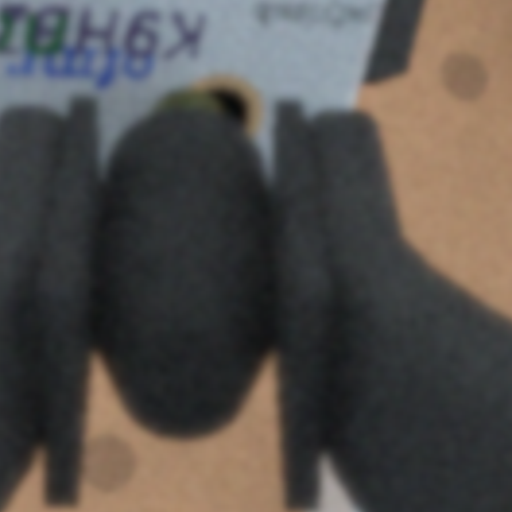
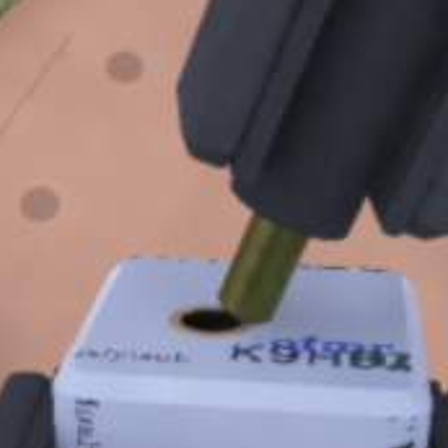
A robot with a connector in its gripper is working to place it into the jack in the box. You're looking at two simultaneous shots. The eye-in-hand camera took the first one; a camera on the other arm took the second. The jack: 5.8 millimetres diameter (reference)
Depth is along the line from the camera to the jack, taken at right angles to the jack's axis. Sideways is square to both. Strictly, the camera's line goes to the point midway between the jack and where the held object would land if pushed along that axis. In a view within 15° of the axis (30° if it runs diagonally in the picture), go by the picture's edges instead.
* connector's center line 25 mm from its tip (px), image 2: (358, 53)

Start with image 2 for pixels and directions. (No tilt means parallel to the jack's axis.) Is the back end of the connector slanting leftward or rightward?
It slants rightward.

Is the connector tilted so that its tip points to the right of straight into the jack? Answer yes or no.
no
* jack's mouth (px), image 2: (211, 320)

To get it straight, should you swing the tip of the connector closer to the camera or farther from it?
closer
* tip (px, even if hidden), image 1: (186, 117)
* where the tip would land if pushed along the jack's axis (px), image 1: (180, 109)
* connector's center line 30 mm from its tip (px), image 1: (183, 325)
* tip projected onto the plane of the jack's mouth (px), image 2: (241, 326)

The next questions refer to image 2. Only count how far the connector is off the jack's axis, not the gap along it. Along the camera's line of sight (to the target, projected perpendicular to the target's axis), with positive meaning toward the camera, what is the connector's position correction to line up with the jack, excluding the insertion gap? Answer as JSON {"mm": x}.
{"mm": -1}

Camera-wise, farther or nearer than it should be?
Nearer
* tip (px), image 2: (242, 313)
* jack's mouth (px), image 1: (214, 120)
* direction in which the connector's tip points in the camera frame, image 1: [0.02, -0.42, 0.91]

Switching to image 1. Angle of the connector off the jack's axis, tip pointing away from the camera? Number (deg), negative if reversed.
16.4

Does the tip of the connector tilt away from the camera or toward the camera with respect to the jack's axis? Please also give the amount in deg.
away, 16.4 deg
